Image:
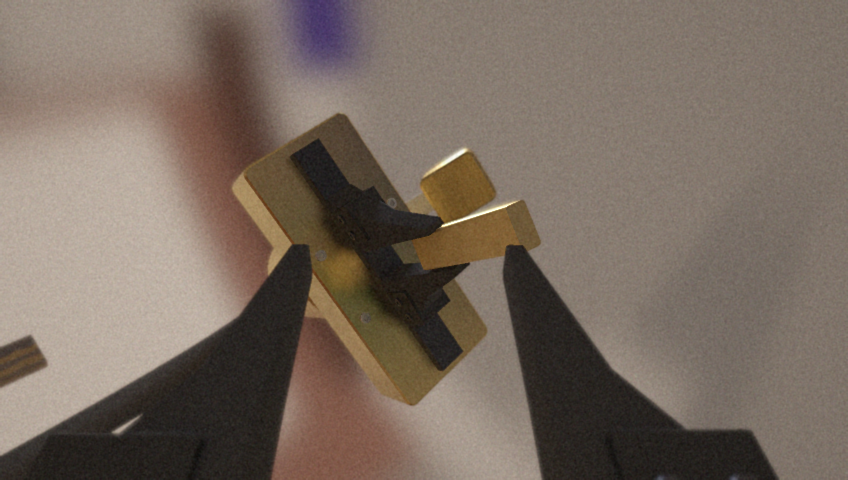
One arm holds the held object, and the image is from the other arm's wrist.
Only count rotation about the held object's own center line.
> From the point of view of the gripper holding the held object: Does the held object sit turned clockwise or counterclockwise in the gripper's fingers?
counterclockwise
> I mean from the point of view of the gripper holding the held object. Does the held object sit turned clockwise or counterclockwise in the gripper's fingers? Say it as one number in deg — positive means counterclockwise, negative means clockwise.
+13
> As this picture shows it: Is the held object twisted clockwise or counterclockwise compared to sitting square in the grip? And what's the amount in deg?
clockwise, 13 deg
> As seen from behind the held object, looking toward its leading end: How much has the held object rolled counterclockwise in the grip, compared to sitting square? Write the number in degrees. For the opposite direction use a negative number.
+13
